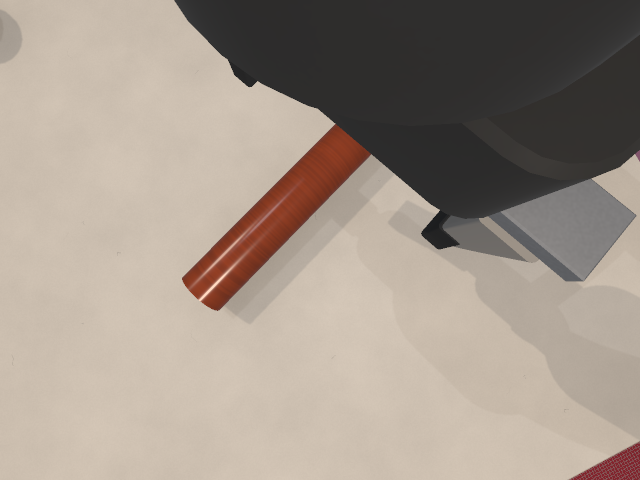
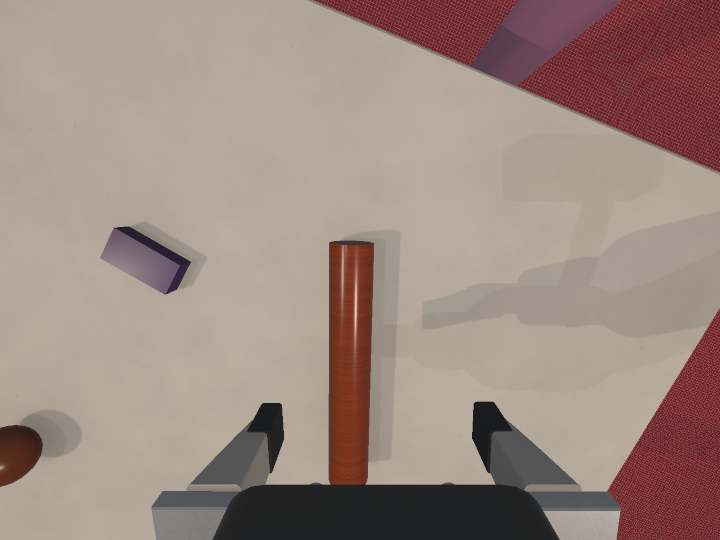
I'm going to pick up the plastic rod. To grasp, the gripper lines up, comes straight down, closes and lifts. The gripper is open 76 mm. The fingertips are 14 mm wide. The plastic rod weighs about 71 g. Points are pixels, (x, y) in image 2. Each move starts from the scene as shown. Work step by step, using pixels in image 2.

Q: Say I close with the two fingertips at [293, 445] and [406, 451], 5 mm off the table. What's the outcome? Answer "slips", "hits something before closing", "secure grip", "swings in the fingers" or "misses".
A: Way in: clear.
The fingers overlap it by 21 mm from their tips.
Width at the pads: 25 mm
Once gripped, the pads press on it head-on.
Weight: about 71 g
Center of mass: [349, 367], 62 mm horizontally from the middle of where it's gripped
The pads can hold that.
Answer: secure grip

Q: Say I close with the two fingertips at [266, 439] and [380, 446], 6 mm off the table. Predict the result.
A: Way in: clear.
The fingers overlap it by 20 mm from their tips.
Width at the pads: 26 mm
Once gripped, the pads press on it head-on.
Weight: about 71 g
Center of mass: [349, 367], 58 mm horizontally from the middle of where it's gripped
The pads can hold that.
Answer: It's held firmly, and lifts cleanly.

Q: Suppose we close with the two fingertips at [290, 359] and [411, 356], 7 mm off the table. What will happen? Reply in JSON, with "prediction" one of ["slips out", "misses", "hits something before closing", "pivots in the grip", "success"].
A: Way in: clear.
The fingers overlap it by 19 mm from their tips.
Width at the pads: 26 mm
Once gripped, the pads press on it head-on.
Weight: about 71 g
Center of mass: [349, 367], 3 mm horizontally from the middle of where it's gripped
The pads can hold that.
Answer: {"prediction": "success"}

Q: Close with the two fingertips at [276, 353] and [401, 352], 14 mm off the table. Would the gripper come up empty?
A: Way in: clear.
The fingers overlap it by 12 mm from their tips.
Width at the pads: 25 mm
Once gripped, the pads press on it about 5° from head-on.
Weight: about 71 g
Center of mass: [349, 367], 10 mm horizontally from the middle of where it's gripped
The pads can hold that.
Answer: No

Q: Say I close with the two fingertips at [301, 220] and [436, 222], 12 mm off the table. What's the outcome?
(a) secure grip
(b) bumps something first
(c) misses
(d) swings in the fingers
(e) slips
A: Way in: clear.
Between the pads: nothing. They close 5 mm to the side of it.
Answer: c

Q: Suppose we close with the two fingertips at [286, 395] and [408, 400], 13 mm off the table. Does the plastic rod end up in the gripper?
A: Way in: clear.
The fingers overlap it by 13 mm from their tips.
Width at the pads: 24 mm
Once gripped, the pads press on it about 5° from head-on.
Weight: about 71 g
Center of mass: [349, 367], 20 mm horizontally from the middle of where it's gripped
The pads can hold that.
Answer: Yes.

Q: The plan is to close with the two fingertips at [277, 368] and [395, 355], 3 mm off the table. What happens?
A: Way in: clear.
The fingers overlap it by 23 mm from their tips.
Width at the pads: 26 mm
Once gripped, the pads press on it about 5° from head-on.
Weight: about 71 g
Center of mass: [349, 367], 0 mm horizontally from the middle of where it's gripped
The pads can hold that.
Answer: It's held firmly, and lifts cleanly.
